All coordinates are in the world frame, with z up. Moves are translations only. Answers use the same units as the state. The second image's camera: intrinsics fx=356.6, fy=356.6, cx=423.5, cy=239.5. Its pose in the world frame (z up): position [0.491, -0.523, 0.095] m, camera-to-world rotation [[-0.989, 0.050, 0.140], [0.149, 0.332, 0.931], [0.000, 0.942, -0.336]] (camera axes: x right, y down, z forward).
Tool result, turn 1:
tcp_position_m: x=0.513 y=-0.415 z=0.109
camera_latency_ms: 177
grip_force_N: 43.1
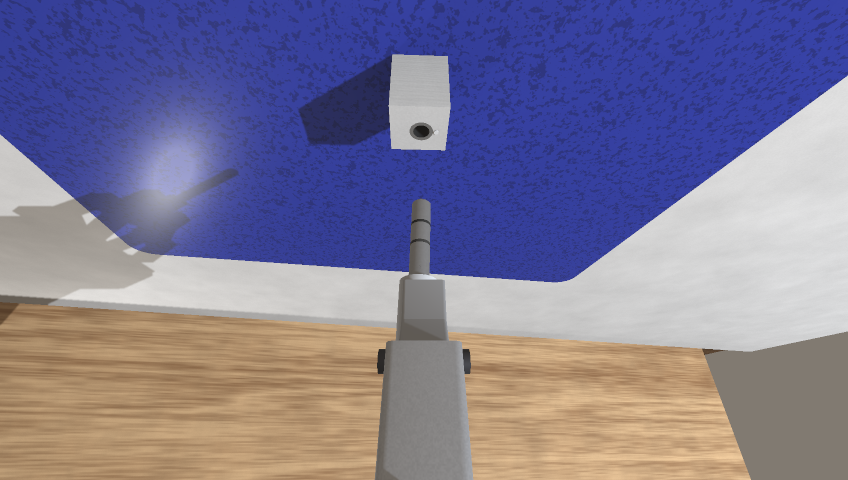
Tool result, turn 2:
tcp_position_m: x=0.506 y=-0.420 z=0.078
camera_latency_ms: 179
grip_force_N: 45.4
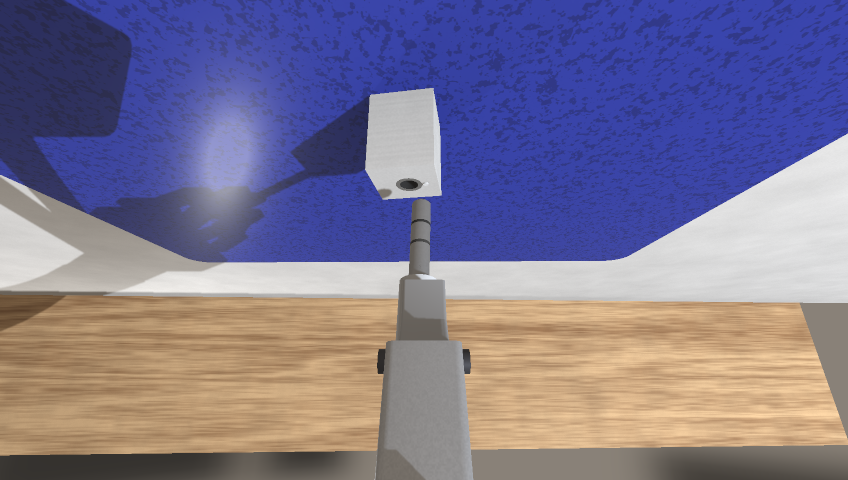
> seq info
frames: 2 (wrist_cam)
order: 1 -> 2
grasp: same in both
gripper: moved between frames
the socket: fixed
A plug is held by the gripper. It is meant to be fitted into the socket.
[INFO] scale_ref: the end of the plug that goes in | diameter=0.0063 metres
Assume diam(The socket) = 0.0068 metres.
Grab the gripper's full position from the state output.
x=0.506 y=-0.420 z=0.078
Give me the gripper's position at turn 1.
x=0.513 y=-0.415 z=0.109
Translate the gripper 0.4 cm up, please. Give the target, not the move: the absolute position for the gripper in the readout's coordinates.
x=0.506 y=-0.420 z=0.082
